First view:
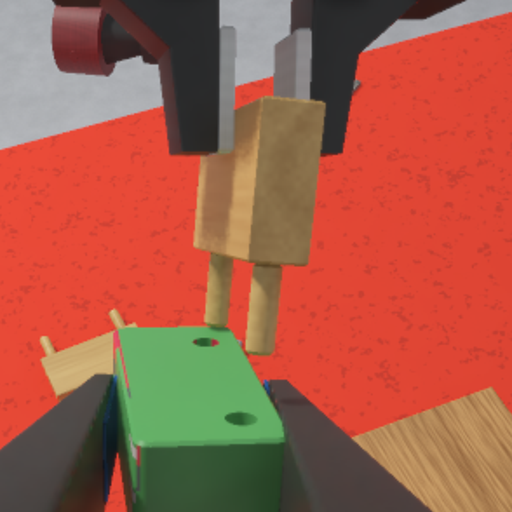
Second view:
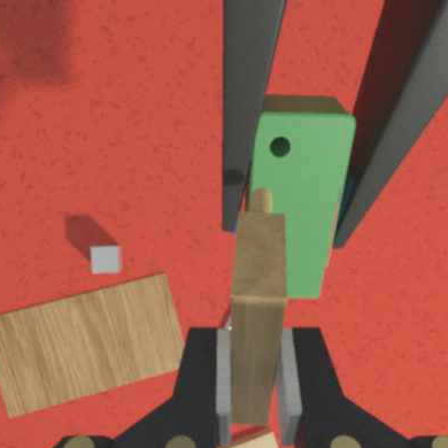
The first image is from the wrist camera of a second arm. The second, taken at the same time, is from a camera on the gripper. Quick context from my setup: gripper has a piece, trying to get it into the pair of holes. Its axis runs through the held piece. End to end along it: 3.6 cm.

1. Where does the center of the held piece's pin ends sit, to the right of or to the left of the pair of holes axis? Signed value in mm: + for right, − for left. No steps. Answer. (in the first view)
2.0

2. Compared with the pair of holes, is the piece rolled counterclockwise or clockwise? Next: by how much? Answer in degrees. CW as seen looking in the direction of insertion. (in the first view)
counterclockwise, 1°

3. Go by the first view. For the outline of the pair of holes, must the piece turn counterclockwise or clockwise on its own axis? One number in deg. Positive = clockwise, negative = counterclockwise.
1

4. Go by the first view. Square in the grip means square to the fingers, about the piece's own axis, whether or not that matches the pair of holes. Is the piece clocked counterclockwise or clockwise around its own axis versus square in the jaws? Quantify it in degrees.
0°

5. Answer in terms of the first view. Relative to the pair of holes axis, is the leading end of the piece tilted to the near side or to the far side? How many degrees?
near side, 12°

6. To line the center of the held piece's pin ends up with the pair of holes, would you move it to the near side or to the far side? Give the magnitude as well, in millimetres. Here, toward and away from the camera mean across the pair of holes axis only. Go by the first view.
near side, 8.7 mm

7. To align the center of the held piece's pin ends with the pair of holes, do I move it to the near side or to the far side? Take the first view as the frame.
near side

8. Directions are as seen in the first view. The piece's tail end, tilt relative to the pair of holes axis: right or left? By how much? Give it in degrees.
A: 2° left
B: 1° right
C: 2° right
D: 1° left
C

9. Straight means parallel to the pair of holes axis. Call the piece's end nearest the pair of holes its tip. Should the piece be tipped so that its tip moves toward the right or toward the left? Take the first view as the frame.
Its tip should move toward the right.
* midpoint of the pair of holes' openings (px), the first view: (221, 376)
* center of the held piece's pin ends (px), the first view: (235, 338)
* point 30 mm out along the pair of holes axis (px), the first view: (230, 189)
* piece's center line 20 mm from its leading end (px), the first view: (246, 218)
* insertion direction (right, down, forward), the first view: [-0.03, 0.91, 0.42]
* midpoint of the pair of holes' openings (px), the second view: (273, 214)
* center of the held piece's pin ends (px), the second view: (257, 250)
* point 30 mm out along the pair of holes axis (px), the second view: (288, 285)
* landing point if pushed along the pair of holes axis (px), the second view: (256, 243)
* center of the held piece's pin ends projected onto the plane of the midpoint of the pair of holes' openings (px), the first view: (234, 358)

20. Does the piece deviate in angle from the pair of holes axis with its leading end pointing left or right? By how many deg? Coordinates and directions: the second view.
right, 7°

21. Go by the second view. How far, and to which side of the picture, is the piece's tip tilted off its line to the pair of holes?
7° to the right
